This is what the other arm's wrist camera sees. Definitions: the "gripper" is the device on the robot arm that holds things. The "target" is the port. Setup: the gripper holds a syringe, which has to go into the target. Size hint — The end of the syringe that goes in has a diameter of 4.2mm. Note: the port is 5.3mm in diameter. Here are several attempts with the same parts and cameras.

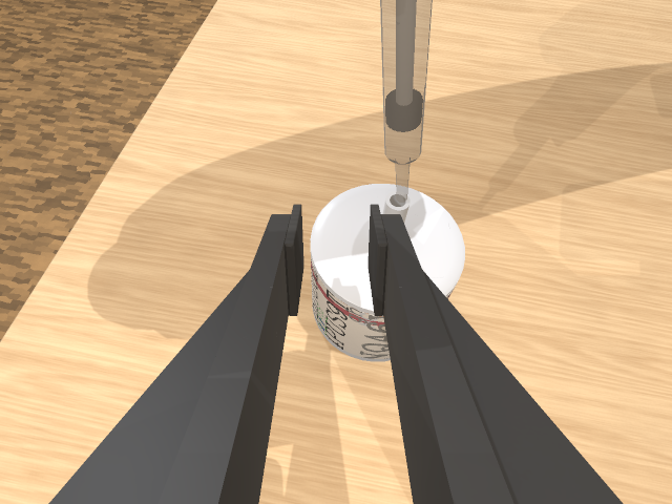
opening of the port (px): (397, 200)

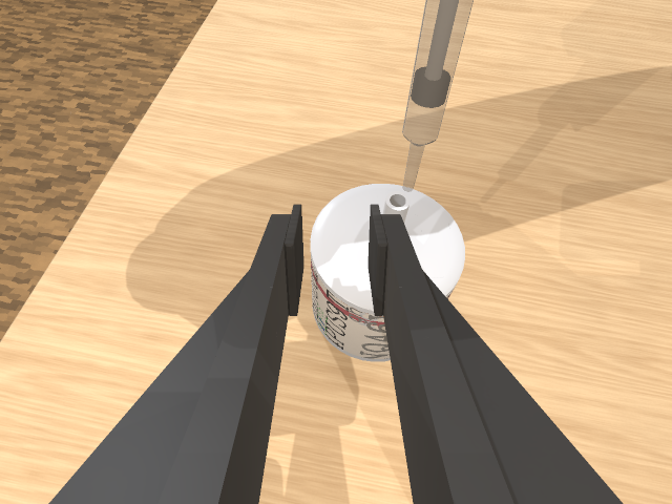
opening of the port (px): (397, 200)

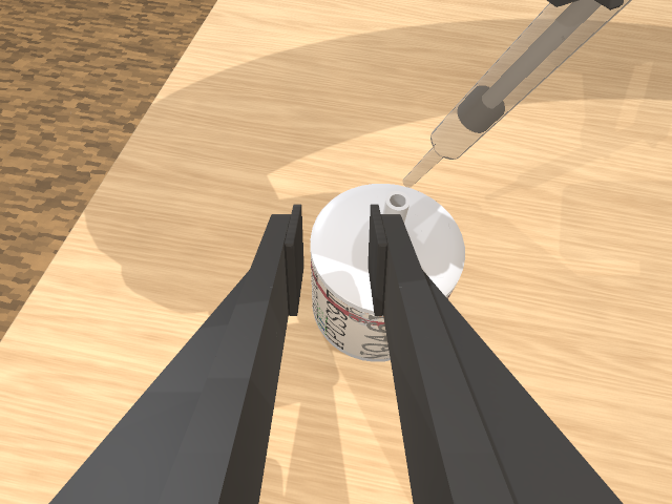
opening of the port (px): (397, 200)

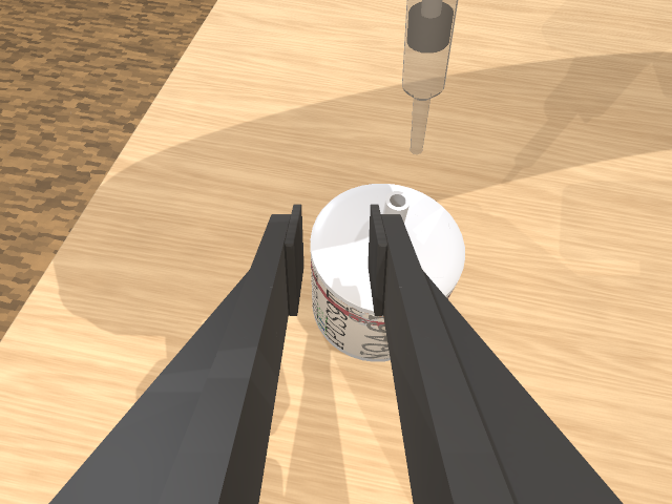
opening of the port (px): (397, 200)

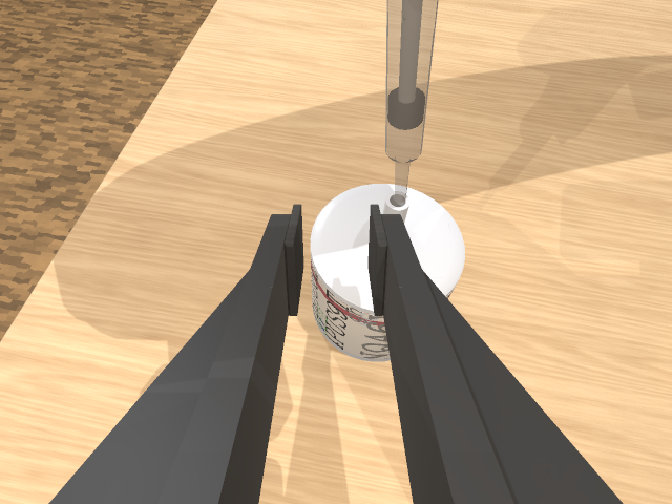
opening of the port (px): (397, 200)
